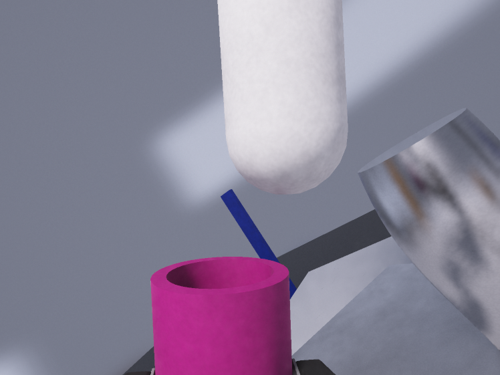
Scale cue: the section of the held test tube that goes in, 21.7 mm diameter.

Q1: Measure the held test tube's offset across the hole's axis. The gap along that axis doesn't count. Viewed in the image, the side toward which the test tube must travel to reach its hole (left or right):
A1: Left
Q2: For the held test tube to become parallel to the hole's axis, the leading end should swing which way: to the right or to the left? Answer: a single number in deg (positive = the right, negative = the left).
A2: -1
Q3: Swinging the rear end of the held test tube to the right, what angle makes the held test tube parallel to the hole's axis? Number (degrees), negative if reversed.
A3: 1
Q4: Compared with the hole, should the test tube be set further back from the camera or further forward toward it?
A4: Further back
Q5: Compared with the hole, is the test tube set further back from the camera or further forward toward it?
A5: Further forward
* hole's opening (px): (220, 271)
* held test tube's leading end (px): (288, 193)
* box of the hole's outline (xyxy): [166, 259, 273, 288]
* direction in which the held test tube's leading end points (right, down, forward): [0.06, 1.00, 0.04]
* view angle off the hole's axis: 75°
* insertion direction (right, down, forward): [0.04, 1.00, 0.04]
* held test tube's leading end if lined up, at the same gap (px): (217, 195)
